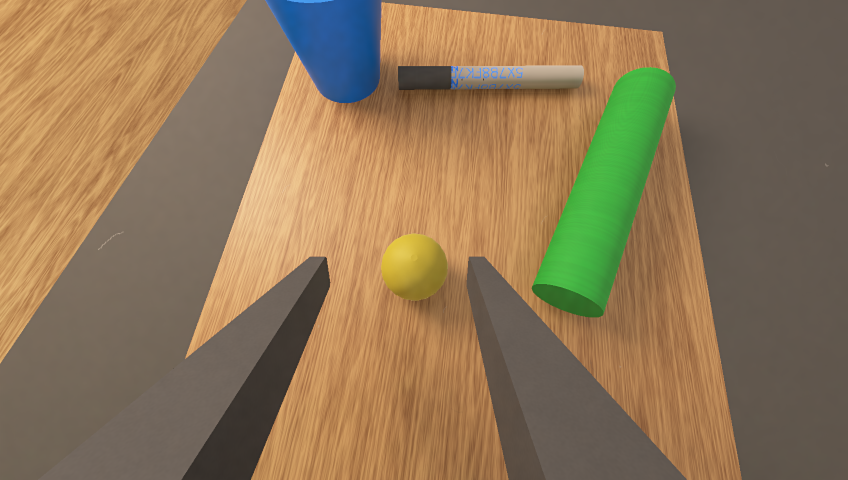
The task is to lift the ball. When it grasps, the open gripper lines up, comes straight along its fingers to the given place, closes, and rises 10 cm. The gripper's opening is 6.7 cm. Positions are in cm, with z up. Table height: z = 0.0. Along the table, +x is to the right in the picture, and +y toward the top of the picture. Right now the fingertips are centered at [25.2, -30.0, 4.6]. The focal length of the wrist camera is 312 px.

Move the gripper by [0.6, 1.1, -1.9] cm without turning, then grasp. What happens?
It's held firmly, and lifts cleanly.

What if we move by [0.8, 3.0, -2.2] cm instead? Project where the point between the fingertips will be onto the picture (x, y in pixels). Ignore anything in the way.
[415, 228]

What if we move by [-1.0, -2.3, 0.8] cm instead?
[373, 319]

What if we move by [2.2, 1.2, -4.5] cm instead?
[437, 268]

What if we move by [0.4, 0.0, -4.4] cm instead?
[408, 287]

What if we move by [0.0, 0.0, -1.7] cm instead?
[400, 278]

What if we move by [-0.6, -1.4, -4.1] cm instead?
[391, 310]

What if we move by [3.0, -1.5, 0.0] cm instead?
[462, 302]

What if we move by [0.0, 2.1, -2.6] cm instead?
[402, 245]
